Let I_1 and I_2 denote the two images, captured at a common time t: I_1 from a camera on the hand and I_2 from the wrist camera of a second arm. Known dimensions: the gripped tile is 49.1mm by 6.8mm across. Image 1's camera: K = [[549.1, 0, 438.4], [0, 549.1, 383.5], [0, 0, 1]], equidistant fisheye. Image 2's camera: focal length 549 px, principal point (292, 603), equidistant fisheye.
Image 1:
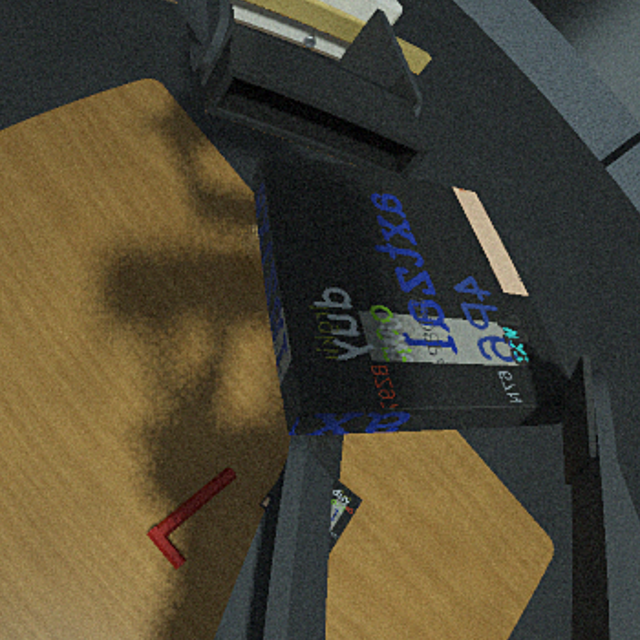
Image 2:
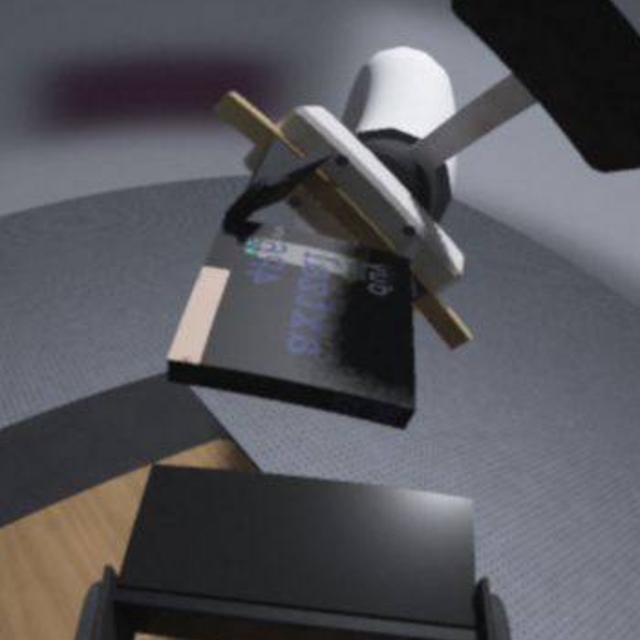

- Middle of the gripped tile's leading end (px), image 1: (371, 182)
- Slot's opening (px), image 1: (324, 129)
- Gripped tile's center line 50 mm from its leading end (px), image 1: (441, 381)
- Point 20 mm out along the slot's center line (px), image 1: (335, 181)
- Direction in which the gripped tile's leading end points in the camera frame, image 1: [-0.29, -0.83, 0.47]
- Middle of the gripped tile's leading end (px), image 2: (290, 393)
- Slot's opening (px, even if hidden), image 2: (310, 497)
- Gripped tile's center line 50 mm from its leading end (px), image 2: (313, 257)
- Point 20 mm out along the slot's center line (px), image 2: (320, 415)
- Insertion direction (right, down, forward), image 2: [-0.12, 0.91, -0.40]
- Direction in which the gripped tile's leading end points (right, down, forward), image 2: [-0.11, 0.93, -0.36]
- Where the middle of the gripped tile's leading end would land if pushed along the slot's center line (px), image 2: (275, 481)
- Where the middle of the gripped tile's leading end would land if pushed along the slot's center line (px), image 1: (355, 126)

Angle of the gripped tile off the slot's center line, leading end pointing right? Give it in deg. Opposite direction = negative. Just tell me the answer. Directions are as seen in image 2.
1

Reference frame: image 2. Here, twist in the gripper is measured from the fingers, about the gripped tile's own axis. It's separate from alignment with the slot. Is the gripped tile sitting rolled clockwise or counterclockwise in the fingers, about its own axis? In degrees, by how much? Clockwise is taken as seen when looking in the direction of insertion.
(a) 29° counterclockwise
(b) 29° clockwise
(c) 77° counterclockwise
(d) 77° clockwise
b

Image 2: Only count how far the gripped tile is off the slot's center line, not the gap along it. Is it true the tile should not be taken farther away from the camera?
No

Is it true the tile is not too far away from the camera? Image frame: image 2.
Yes

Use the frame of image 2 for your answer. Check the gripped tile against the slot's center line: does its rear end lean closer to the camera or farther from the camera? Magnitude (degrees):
Closer, 2°

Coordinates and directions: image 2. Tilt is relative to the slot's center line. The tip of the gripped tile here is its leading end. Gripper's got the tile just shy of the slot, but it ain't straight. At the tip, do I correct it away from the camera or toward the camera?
Toward

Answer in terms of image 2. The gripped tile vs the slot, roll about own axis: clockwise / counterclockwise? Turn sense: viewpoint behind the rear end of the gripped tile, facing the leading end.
Counterclockwise

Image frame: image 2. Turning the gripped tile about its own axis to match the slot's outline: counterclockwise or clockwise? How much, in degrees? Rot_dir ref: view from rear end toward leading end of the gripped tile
Clockwise, 11°
